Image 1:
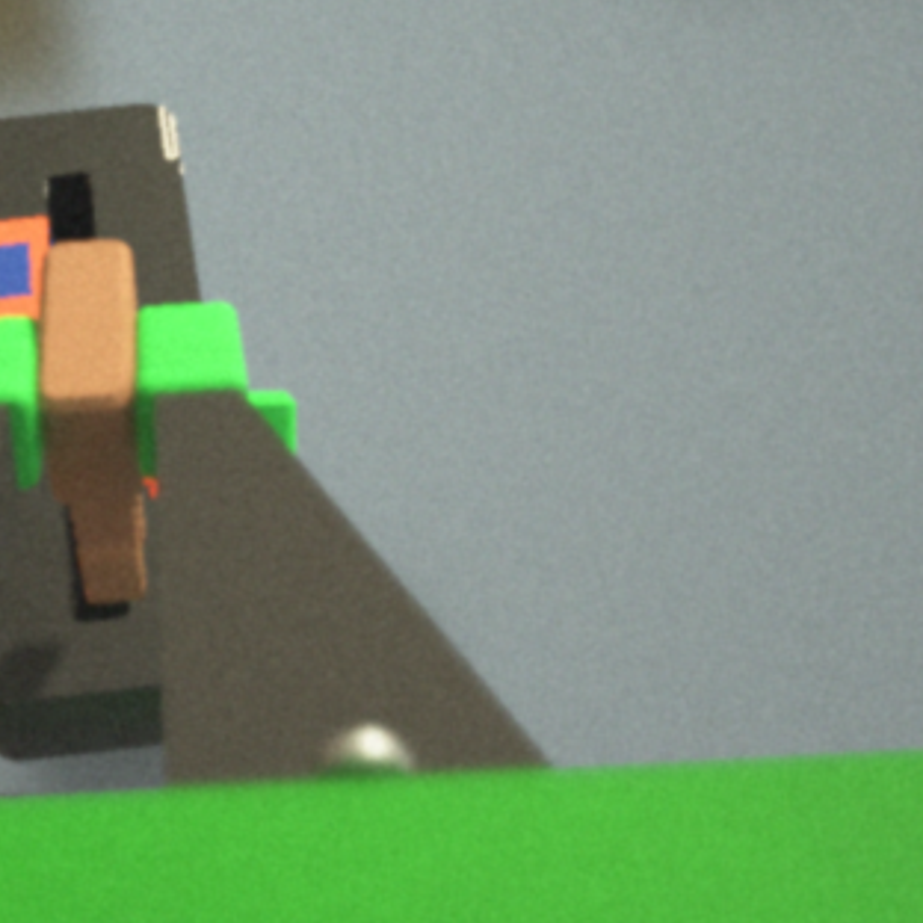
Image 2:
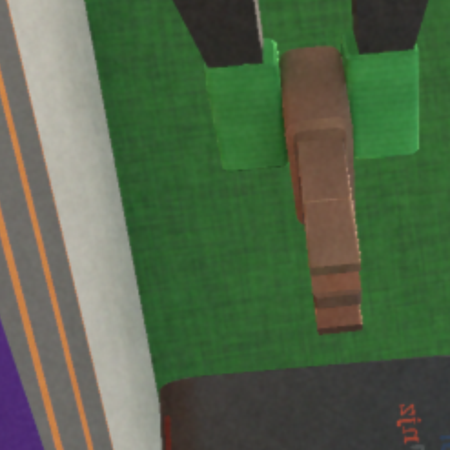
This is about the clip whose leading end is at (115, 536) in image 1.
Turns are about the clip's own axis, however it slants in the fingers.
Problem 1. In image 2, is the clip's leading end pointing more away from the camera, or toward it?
Toward

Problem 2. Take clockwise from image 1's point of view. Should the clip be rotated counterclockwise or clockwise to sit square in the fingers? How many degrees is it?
0.0°
